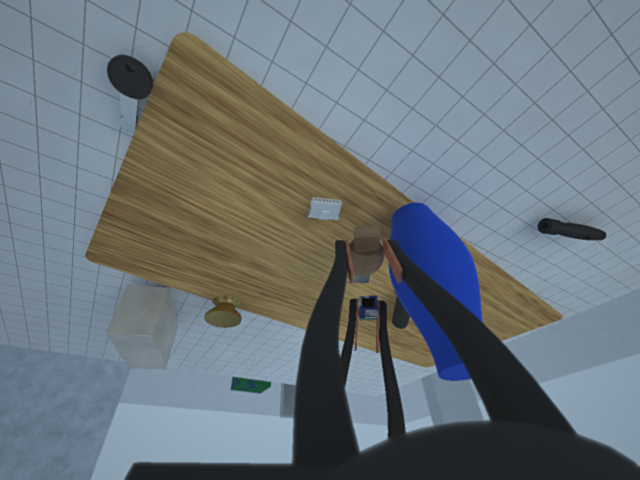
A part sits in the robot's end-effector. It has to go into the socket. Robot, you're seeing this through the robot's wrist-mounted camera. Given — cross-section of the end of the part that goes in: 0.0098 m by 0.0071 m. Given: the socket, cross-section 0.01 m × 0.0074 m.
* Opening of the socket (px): (368, 302)
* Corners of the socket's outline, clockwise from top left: (361, 297), (375, 297), (375, 307), (361, 307)
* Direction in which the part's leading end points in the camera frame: [0.06, 0.53, 0.85]
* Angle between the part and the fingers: 53.2 degrees
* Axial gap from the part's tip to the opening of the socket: 2.7 cm
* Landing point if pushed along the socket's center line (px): (359, 294)
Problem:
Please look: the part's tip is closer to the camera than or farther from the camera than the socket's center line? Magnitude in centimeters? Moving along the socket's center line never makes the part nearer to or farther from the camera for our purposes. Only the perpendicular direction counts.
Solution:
0.5 cm farther
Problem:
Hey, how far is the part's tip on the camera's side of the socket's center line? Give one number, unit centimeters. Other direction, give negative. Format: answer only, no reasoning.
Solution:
-0.5
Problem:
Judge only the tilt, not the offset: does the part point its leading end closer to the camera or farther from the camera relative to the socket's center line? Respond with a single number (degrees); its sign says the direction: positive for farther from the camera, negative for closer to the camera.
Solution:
1.4
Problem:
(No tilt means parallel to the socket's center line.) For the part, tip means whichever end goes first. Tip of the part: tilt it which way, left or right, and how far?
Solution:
2.2° to the right
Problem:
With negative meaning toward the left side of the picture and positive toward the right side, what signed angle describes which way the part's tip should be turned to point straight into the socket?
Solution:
+2.2°
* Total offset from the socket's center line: 0.9 cm
